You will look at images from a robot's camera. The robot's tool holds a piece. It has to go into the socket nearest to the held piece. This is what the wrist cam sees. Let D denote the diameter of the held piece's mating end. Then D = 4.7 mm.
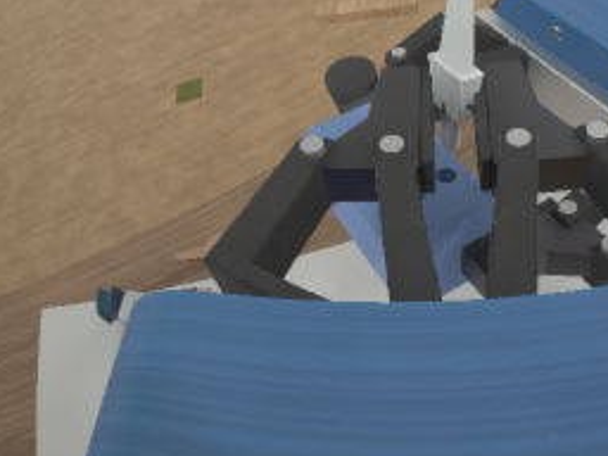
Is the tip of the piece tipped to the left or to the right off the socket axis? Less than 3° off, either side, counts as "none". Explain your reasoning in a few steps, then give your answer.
Tip at (448, 145)
30 mm back along its center line: (458, 29)
If it were straight, that would be at (442, 42)
The difference has a component of 17.2 px to the right
At about 4.98 px/mm, that's 17.2 / 4.98 = 3.5 mm
Its back end leans asin(3.5 / 30) = 7° that way, so its tip points to the left
So: Left
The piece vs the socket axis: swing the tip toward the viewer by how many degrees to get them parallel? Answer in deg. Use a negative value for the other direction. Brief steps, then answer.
If it were straight, the piece would be seen about 43° from end-on
It's seen about 53° from end-on
Its back end leans 53 - 43 = 10° away from the viewer, so its tip points toward the viewer
So: -10
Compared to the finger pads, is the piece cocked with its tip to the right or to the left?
Left
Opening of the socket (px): (446, 175)
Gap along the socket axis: 10.5 mm
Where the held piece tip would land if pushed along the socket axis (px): (450, 174)
